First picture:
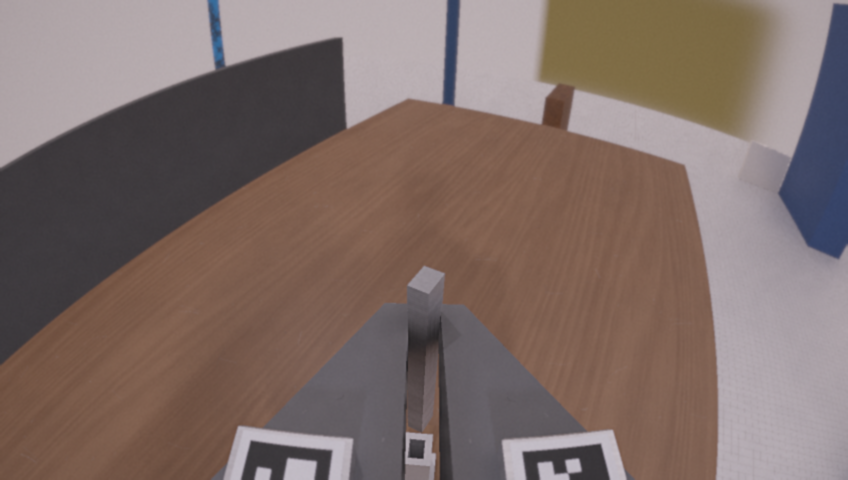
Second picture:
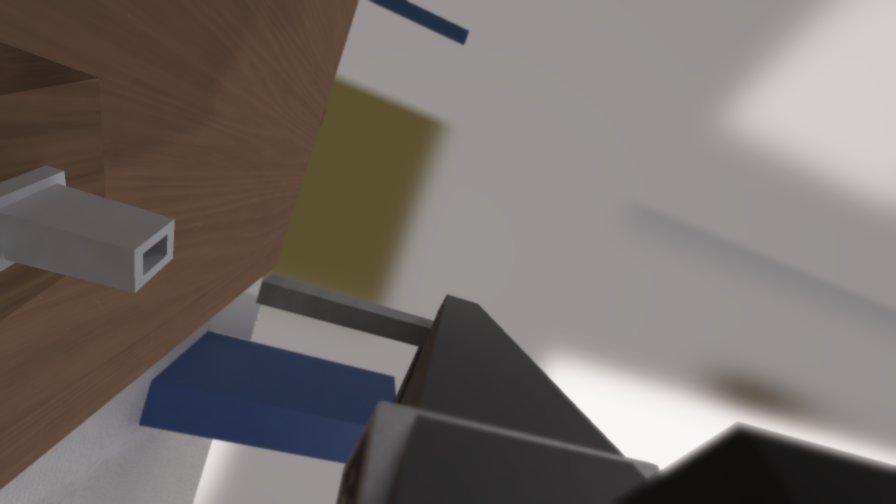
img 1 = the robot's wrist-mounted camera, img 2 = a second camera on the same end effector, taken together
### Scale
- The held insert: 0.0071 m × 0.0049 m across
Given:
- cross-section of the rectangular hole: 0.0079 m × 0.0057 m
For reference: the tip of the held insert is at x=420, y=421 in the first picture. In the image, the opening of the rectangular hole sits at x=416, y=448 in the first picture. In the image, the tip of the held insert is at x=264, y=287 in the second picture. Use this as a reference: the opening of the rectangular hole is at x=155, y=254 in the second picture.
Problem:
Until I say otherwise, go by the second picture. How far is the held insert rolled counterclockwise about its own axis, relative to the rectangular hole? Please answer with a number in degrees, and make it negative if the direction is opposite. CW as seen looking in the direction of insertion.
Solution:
-24
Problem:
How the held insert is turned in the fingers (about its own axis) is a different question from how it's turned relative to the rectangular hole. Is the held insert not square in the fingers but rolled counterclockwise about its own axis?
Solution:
No
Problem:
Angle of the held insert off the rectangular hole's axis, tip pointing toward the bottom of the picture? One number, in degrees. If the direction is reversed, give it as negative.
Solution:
0
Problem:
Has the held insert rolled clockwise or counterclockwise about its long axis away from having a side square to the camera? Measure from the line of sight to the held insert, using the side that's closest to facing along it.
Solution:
Counterclockwise
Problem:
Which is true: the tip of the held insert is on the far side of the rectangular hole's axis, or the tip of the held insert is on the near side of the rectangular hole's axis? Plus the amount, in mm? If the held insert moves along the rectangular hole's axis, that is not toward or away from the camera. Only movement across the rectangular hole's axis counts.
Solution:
1 mm to the far side
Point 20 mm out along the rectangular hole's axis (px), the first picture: x=417, y=423
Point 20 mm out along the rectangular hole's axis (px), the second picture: x=257, y=283
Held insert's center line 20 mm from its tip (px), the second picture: x=353, y=312
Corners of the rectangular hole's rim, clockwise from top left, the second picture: x=143, y=253, x=167, y=233, x=166, y=255, x=143, y=276
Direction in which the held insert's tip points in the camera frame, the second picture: [-0.92, -0.31, -0.22]
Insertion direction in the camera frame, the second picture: [-0.92, -0.31, -0.22]
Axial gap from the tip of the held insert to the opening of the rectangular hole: 22 mm
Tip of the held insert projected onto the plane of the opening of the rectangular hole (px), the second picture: x=155, y=257
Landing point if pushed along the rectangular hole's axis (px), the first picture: x=419, y=448
